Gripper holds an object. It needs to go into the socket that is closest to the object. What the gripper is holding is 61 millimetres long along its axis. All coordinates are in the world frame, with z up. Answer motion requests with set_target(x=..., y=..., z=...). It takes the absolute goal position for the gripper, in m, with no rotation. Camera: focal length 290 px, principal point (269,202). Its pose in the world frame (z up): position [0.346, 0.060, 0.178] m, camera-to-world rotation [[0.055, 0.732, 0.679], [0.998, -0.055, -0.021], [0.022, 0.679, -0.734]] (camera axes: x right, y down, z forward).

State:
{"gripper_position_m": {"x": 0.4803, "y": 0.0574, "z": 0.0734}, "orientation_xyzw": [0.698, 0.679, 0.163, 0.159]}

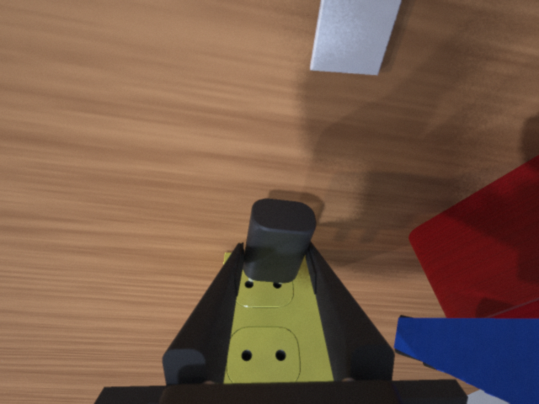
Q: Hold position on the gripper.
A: set_target(x=0.4803, y=0.0574, z=0.0734)
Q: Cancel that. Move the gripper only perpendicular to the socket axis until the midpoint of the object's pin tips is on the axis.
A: set_target(x=0.4801, y=0.0558, z=0.0708)
